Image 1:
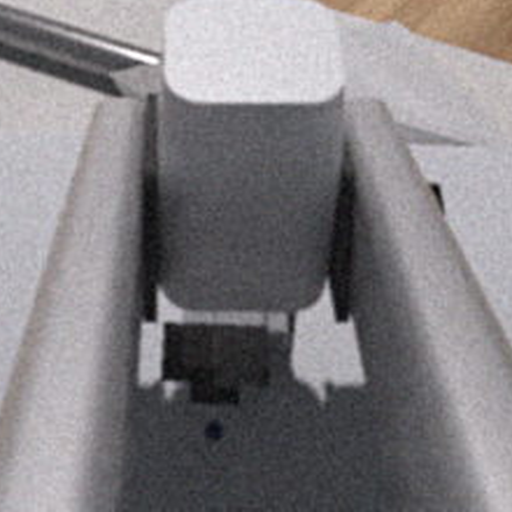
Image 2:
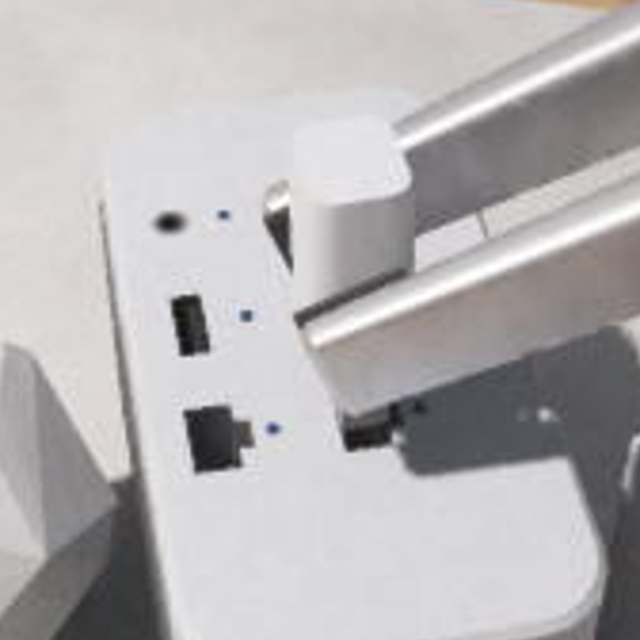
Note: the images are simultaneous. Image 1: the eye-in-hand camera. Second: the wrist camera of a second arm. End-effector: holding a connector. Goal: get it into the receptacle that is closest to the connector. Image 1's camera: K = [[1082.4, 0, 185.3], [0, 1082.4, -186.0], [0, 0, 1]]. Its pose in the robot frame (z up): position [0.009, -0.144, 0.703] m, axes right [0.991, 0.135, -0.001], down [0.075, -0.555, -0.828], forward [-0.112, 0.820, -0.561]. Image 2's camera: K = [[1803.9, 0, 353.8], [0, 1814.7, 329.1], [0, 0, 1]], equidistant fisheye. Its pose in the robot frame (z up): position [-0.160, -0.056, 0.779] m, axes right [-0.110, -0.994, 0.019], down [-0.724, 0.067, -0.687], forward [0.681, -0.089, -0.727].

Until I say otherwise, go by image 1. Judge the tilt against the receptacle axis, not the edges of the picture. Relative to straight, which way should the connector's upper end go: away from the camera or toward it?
Its upper end should go toward the camera.
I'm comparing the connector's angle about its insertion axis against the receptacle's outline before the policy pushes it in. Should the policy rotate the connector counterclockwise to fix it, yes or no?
No.
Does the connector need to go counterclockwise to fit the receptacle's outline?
No
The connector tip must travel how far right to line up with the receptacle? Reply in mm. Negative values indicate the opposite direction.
-2.1
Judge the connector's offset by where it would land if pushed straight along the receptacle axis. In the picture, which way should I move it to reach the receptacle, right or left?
left
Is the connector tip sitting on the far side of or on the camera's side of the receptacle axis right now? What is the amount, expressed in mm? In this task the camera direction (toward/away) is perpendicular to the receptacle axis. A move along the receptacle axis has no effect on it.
0.5 mm to the far side
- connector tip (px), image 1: [235, 339]
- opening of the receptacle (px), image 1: [215, 352]
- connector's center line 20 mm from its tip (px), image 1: [242, 221]
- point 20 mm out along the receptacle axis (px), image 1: [218, 242]
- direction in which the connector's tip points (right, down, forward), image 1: [-0.01, 0.84, 0.53]
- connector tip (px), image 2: [354, 396]
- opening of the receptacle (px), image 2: [361, 417]
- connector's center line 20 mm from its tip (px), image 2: [352, 295]
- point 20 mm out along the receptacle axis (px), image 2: [364, 317]
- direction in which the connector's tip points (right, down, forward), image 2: [0.01, 0.69, 0.73]
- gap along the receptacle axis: 2.0 mm
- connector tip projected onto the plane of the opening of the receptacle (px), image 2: [354, 406]
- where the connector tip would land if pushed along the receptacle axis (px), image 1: [235, 349]
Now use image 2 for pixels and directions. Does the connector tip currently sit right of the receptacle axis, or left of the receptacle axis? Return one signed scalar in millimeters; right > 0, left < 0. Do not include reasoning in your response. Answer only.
-1.0
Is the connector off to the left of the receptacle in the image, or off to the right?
It's off to the left.
